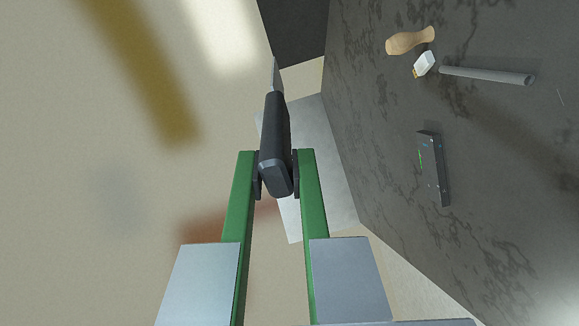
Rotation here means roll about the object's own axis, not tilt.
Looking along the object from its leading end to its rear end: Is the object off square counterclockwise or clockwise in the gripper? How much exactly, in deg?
Clockwise, 14°
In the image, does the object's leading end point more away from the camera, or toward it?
Away
